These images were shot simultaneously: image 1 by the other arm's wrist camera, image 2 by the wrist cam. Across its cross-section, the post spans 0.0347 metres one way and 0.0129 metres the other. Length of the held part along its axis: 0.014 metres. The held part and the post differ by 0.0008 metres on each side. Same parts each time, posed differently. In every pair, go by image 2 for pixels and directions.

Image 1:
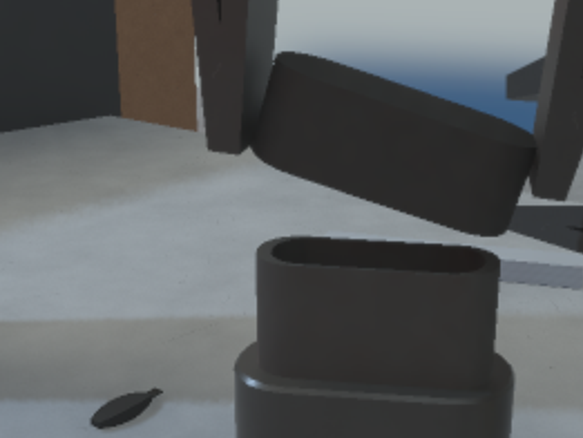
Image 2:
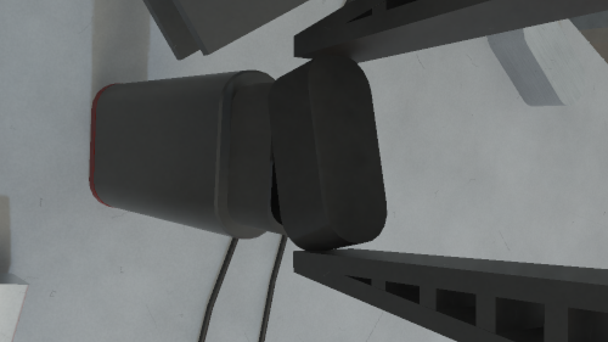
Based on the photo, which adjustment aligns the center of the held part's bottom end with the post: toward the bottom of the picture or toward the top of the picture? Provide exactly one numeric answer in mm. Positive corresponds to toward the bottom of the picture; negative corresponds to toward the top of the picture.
-0.5
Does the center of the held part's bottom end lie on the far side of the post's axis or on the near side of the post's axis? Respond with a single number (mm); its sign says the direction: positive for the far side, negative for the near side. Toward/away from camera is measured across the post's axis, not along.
-3.7
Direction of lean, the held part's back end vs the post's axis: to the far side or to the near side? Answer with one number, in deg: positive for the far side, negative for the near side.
0.7

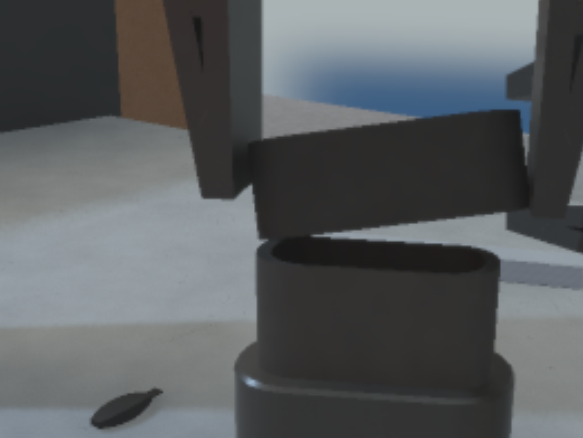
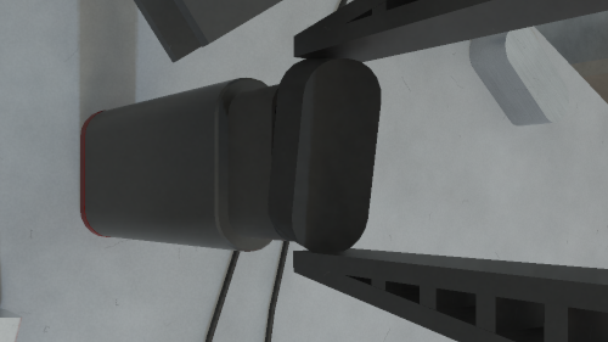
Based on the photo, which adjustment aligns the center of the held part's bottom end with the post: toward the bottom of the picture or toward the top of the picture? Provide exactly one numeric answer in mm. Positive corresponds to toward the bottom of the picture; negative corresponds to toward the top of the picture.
2.2
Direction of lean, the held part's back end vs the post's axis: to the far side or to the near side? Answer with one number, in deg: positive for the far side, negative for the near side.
-16.1

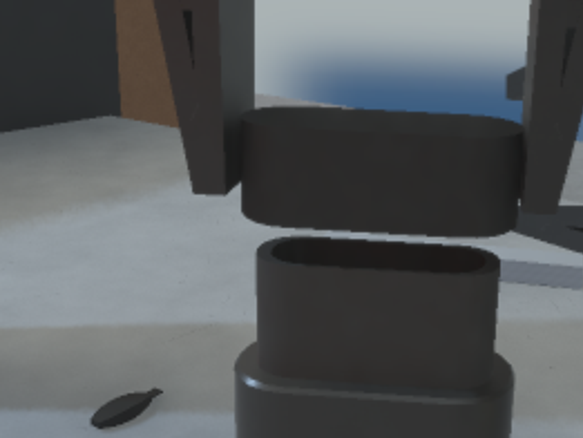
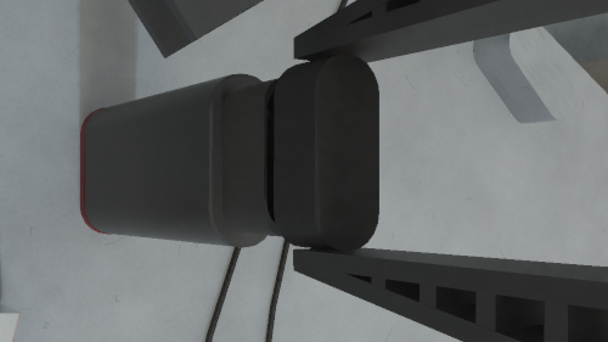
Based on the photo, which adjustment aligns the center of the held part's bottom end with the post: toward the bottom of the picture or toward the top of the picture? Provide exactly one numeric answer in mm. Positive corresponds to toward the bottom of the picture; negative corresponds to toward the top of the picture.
0.0
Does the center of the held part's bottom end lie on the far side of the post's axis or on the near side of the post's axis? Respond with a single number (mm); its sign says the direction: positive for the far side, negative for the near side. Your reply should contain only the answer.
0.0
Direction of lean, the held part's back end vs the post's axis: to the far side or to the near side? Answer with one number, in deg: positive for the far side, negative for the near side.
0.0

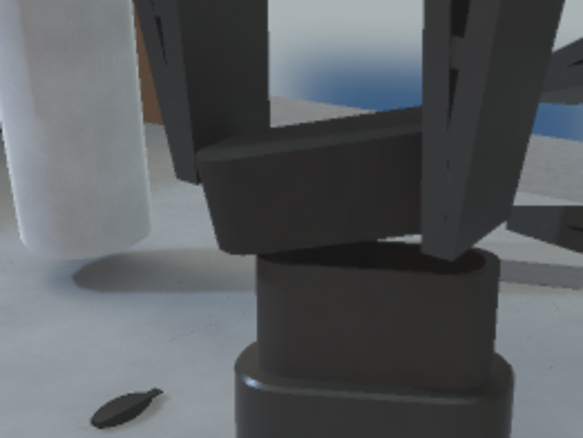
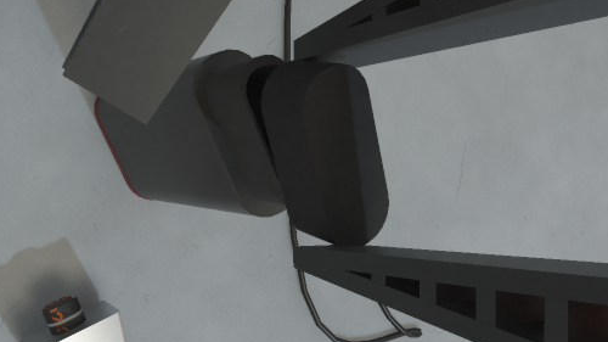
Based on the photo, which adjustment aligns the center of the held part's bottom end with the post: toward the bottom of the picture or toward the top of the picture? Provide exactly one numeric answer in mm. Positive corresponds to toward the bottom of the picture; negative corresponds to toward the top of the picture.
-3.7
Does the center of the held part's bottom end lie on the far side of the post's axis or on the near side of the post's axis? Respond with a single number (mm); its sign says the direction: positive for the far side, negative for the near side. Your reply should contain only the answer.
1.6
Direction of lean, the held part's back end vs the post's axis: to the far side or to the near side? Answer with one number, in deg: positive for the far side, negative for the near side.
7.5

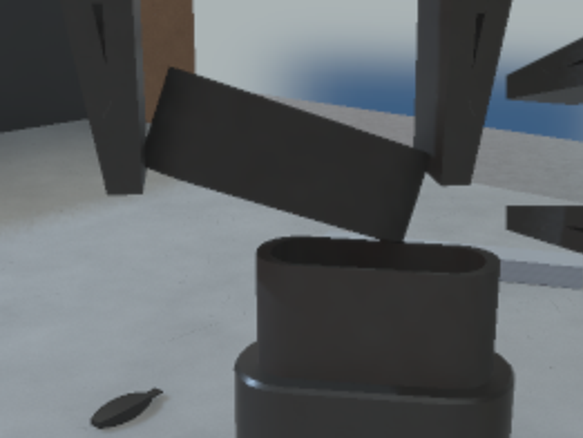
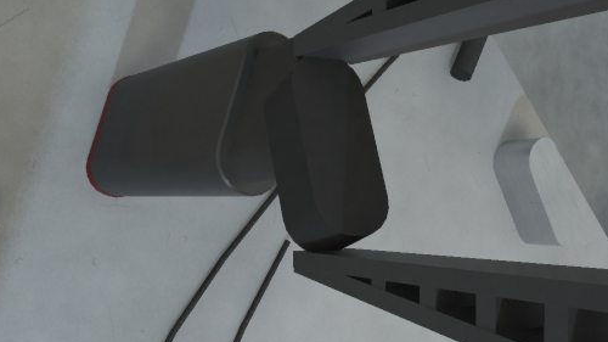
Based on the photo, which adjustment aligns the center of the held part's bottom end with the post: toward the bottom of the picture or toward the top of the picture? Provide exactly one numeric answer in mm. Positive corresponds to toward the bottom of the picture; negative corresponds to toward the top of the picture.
-13.1
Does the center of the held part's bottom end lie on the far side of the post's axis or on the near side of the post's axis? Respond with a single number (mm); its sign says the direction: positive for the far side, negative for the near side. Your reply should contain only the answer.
-7.1
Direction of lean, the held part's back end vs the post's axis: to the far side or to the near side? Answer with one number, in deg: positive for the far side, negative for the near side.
-6.2

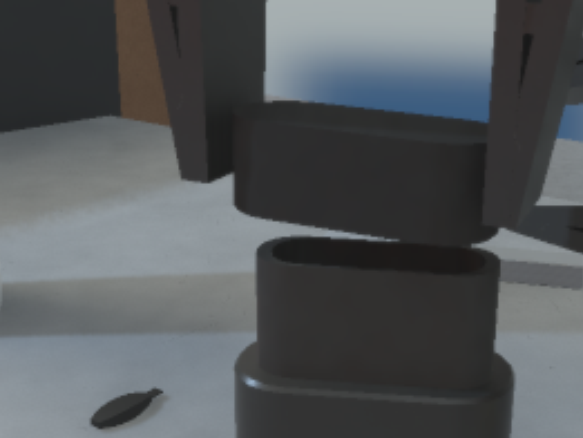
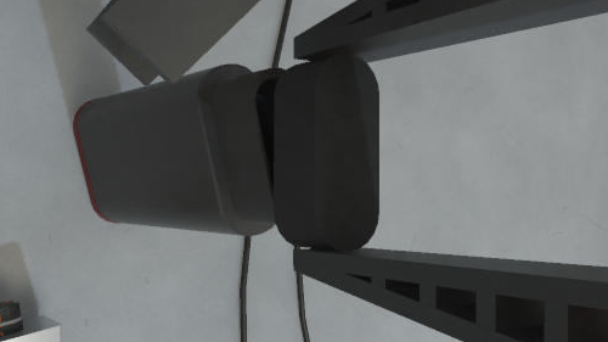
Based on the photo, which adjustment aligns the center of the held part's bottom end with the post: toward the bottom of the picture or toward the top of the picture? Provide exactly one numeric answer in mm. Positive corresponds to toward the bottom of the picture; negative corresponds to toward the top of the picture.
-2.1
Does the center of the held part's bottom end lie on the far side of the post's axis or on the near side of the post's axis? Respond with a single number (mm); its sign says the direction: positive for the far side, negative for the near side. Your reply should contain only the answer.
0.4
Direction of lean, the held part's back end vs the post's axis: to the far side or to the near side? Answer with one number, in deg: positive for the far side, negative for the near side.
0.6
